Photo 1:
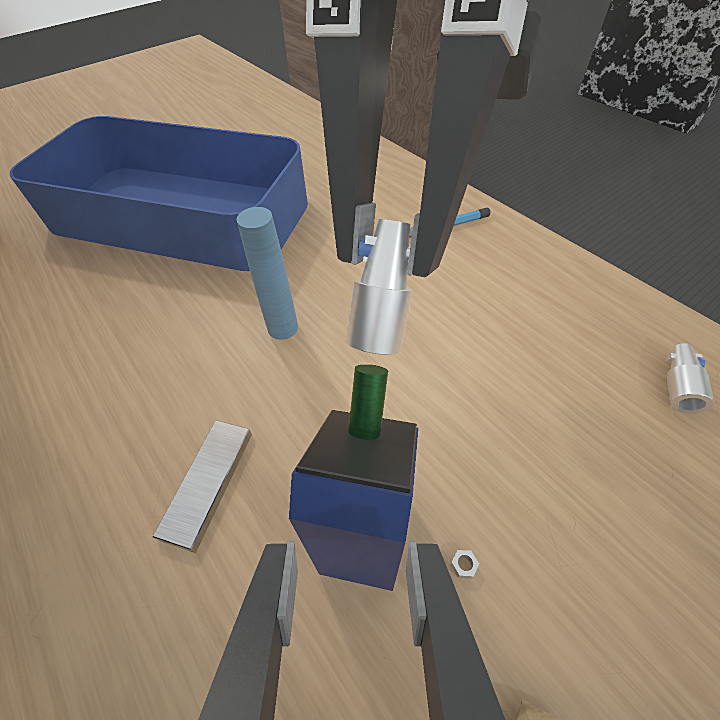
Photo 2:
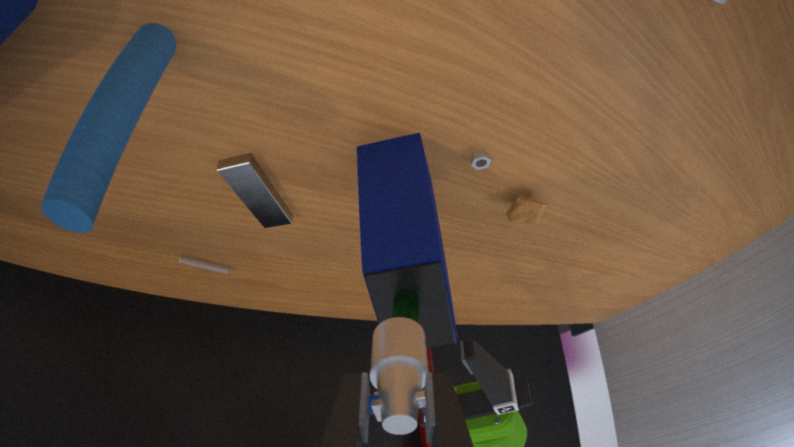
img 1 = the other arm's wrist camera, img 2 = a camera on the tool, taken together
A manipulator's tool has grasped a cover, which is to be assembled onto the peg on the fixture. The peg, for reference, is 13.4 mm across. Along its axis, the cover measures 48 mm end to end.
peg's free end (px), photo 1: (371, 369)
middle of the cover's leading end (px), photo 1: (373, 345)
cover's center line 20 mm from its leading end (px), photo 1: (381, 296)
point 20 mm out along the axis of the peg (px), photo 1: (377, 319)
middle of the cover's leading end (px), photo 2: (399, 337)
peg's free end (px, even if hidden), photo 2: (404, 332)
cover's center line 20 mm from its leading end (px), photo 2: (399, 369)
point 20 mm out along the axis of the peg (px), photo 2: (402, 362)
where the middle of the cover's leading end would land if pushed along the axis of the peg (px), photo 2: (400, 325)
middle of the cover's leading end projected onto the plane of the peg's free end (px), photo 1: (370, 366)

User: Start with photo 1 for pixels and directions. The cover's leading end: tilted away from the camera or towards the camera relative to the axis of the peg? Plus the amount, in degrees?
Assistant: 1° away

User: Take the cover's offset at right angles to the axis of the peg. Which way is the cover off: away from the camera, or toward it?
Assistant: away

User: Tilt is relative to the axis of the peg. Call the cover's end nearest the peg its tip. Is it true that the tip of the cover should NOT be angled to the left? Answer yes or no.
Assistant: yes

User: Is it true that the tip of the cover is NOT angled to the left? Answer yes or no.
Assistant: no
